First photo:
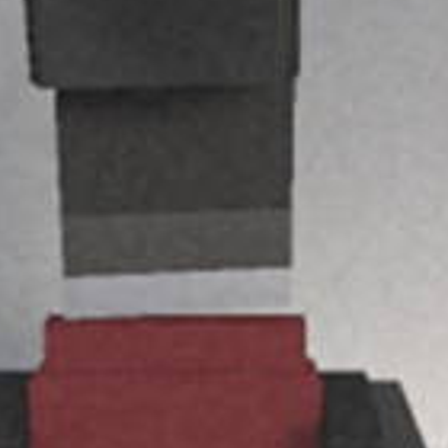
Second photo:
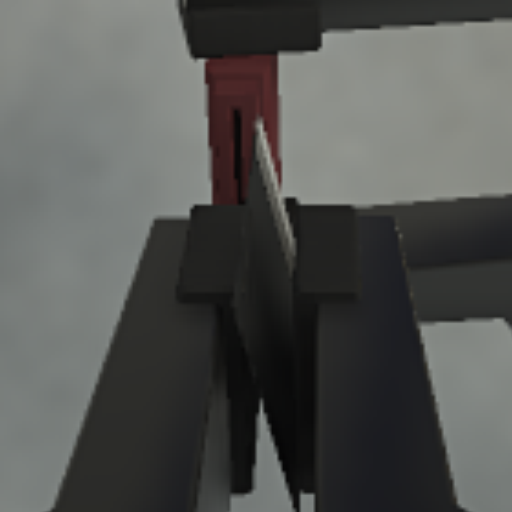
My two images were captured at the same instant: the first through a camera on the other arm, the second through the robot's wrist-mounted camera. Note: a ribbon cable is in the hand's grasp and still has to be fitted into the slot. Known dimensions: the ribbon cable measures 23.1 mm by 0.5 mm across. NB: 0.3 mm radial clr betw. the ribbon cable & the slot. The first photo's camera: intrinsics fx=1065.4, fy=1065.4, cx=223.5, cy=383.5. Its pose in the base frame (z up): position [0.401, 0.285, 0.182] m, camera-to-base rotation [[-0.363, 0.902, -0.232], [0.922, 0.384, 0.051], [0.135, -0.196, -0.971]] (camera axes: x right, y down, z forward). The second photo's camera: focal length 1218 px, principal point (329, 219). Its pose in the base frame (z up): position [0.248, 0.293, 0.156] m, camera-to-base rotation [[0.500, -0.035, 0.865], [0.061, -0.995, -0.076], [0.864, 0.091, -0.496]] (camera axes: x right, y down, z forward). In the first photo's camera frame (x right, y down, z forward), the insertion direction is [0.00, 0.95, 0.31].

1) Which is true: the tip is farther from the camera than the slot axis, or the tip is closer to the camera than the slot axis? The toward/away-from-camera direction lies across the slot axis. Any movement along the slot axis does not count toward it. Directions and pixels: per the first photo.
Closer
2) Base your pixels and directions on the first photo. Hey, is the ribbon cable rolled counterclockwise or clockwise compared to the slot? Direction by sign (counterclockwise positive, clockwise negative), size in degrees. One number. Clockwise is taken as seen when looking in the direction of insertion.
12
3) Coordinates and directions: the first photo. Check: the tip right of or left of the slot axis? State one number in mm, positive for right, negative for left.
0.4
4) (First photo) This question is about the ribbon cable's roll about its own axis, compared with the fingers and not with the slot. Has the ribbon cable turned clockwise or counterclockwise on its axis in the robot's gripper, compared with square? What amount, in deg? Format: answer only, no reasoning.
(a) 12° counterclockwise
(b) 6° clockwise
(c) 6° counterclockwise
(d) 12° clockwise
a
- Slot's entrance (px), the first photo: (176, 318)
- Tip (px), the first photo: (180, 311)
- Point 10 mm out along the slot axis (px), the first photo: (174, 224)
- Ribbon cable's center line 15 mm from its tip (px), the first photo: (178, 160)
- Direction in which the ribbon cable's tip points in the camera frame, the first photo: [0.00, 0.95, 0.31]
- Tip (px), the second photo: (281, 202)
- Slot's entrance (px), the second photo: (239, 200)
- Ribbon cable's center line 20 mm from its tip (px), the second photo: (276, 286)
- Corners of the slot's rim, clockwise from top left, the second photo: (231, 110), (240, 110), (247, 284), (239, 284)
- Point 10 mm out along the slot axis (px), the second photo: (234, 238)
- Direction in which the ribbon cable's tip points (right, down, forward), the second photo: [-0.01, -0.45, 0.89]
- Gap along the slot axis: 2.1 mm
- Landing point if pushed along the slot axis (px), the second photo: (282, 195)
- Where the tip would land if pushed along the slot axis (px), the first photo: (180, 331)
